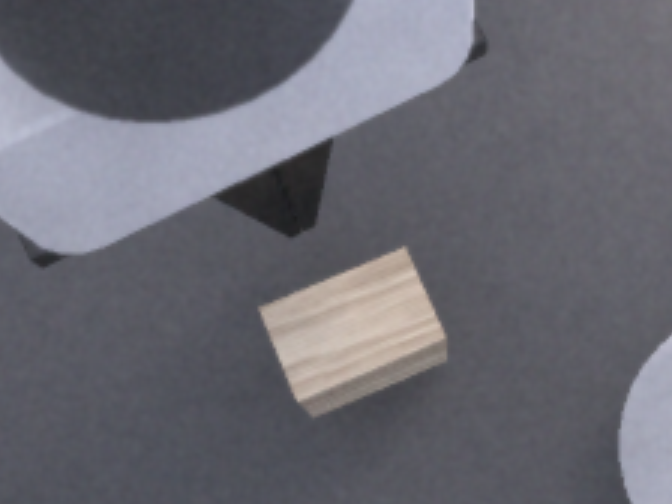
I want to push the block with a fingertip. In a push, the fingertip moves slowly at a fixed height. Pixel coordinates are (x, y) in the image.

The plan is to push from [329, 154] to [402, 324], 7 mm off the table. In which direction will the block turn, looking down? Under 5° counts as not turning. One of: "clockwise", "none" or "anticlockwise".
clockwise
